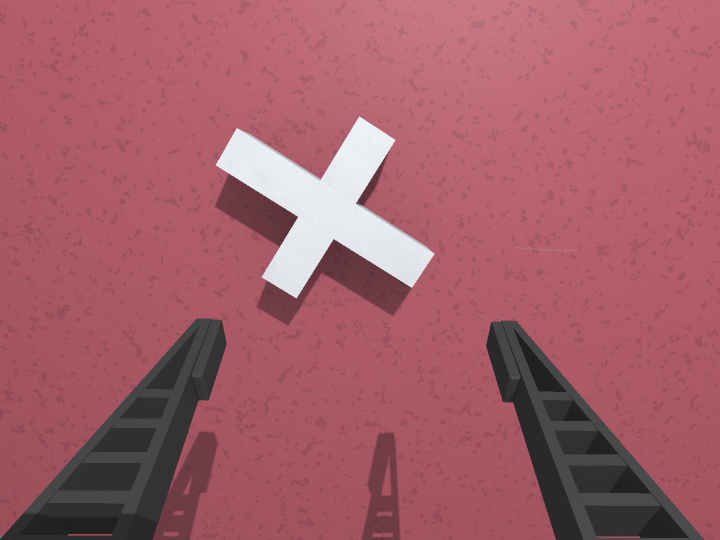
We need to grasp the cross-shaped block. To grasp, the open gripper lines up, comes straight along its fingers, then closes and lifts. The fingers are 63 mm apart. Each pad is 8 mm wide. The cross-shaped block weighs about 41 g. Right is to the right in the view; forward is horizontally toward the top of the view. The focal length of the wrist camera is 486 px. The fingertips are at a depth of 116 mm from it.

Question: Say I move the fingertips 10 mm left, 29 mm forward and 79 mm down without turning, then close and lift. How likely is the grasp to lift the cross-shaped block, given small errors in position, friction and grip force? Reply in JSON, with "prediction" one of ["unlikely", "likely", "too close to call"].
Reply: {"prediction": "likely"}

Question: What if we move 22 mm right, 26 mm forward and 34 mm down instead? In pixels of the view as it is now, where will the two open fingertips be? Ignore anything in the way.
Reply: (325, 214) and (535, 215)

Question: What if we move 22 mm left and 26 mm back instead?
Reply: (141, 432) and (395, 433)

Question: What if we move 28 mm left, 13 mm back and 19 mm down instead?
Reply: (146, 356) and (368, 357)
